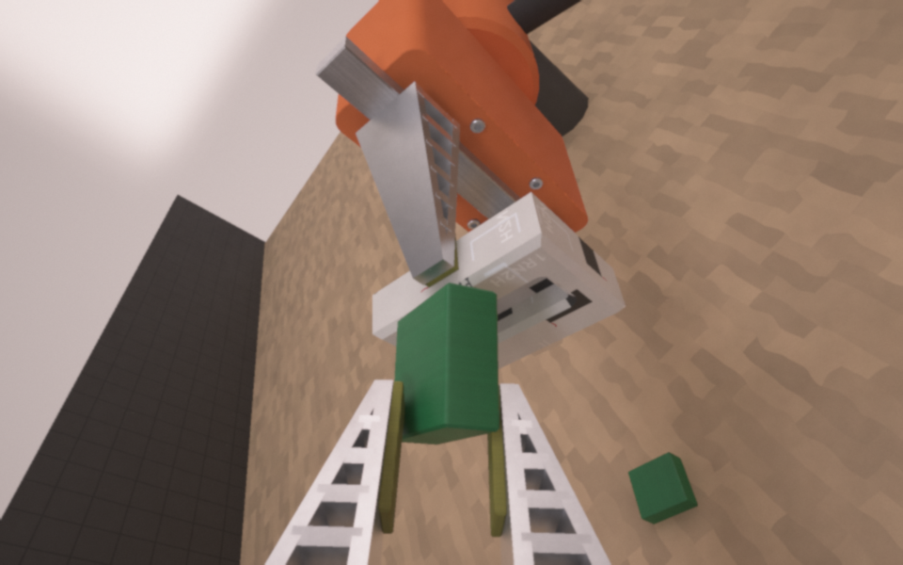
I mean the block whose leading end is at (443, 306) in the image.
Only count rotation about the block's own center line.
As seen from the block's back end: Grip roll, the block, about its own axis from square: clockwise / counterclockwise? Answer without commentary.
clockwise
